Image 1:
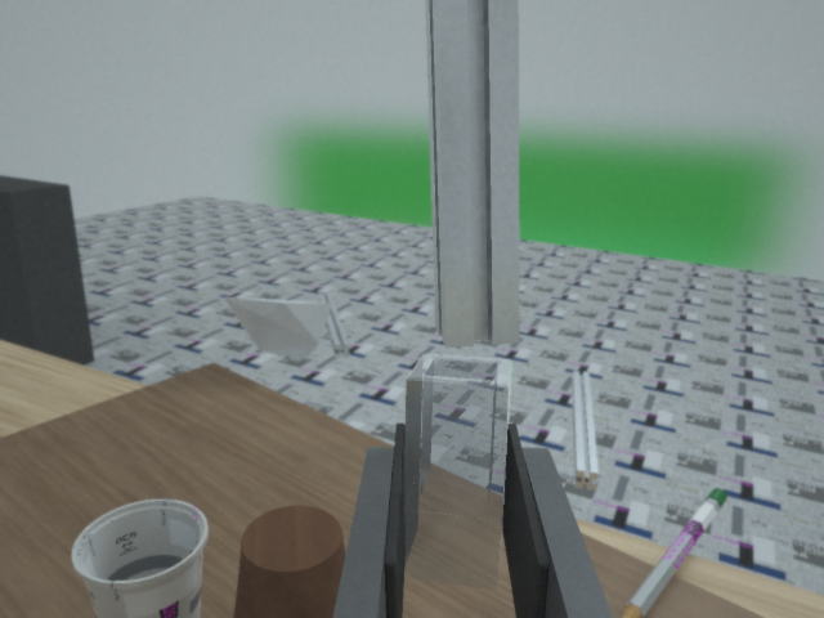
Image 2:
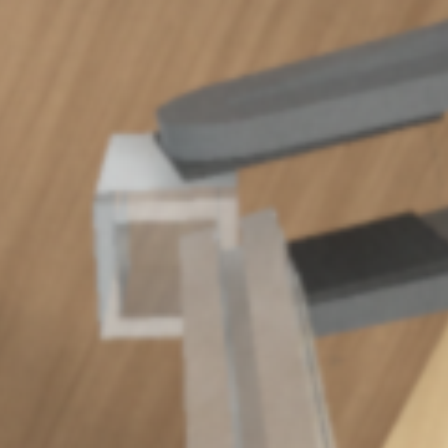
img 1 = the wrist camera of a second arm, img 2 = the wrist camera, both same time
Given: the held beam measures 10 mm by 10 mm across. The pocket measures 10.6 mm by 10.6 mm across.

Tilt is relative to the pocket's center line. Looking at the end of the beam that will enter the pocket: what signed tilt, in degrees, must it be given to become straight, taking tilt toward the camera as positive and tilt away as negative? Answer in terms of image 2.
-3.1°
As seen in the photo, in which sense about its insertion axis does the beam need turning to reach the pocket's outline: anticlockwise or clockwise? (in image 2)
clockwise
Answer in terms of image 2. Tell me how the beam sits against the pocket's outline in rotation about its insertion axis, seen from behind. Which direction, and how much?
Counterclockwise, 16.9 degrees
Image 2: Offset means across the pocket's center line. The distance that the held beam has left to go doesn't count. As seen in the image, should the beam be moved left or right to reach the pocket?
Left
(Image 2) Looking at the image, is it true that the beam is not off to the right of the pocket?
No
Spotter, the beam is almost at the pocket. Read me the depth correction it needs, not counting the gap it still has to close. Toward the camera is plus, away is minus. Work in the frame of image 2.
-3.1 mm
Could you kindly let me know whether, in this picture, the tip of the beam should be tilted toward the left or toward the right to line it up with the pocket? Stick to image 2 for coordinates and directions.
The tip should be tilted toward the right.
